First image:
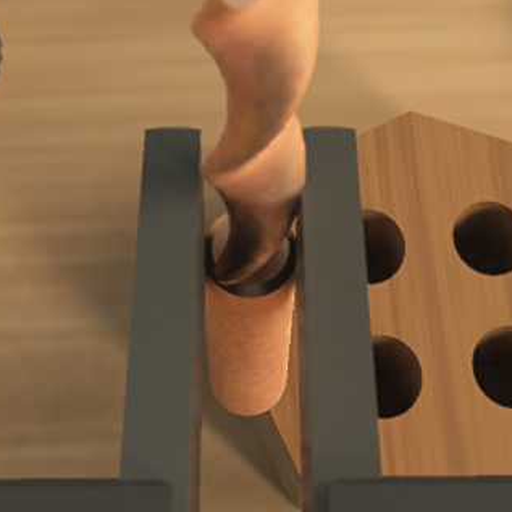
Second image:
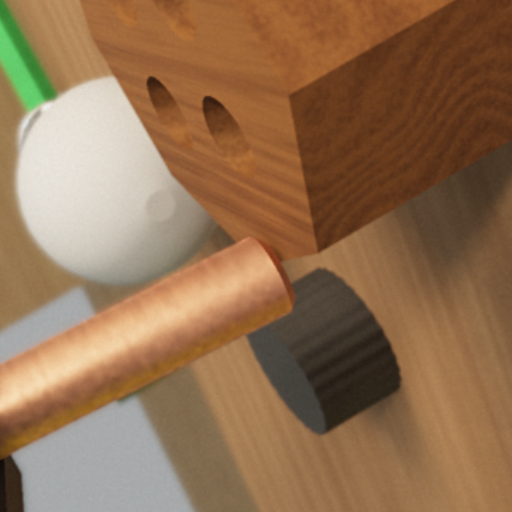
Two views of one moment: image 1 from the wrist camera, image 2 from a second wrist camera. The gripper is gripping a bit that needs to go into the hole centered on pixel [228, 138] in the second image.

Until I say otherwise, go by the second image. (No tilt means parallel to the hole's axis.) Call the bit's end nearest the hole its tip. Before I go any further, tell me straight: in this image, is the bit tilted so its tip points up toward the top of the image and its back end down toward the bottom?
No
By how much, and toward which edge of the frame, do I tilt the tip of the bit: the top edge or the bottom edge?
3.1° toward the top edge
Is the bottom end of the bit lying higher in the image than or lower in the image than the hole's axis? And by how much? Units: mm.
Lower, 13.7 mm
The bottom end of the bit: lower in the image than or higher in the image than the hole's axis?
Lower
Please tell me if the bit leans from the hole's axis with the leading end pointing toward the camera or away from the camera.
Toward
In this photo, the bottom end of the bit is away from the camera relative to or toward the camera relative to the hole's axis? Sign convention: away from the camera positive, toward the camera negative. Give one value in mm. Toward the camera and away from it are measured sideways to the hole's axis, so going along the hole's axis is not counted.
7.2
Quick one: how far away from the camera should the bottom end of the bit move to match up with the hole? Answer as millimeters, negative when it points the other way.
-7.2
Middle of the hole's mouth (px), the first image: [382, 376]
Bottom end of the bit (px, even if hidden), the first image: [248, 378]
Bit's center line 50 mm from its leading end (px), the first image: [251, 190]
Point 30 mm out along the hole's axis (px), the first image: [410, 310]
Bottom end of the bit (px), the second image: [277, 270]
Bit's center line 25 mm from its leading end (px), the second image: [58, 382]
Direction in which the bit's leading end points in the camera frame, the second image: [0.89, -0.45, -0.01]
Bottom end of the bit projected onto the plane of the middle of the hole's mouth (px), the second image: [281, 268]
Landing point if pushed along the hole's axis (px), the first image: [248, 379]
